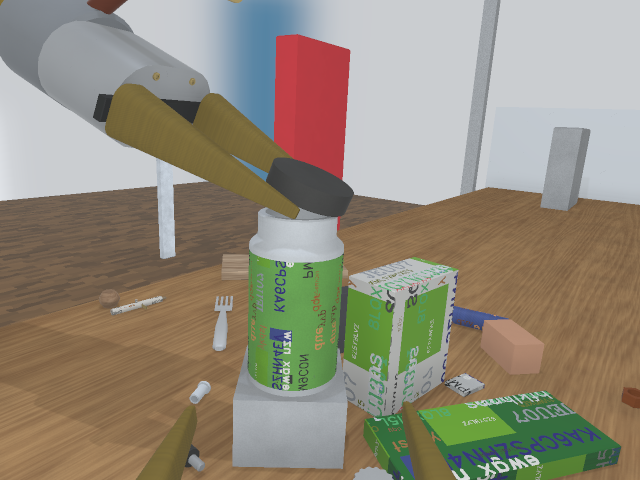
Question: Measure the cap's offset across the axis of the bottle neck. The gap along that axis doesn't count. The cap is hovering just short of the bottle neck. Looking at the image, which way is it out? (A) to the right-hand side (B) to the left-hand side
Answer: A

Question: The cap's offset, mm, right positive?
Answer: 4 mm

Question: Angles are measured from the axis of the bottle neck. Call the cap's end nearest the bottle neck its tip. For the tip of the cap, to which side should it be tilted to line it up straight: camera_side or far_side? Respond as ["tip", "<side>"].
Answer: ["tip", "camera_side"]

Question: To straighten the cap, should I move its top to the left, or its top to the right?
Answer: Top to the left

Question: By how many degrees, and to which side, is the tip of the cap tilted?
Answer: 19° to the left
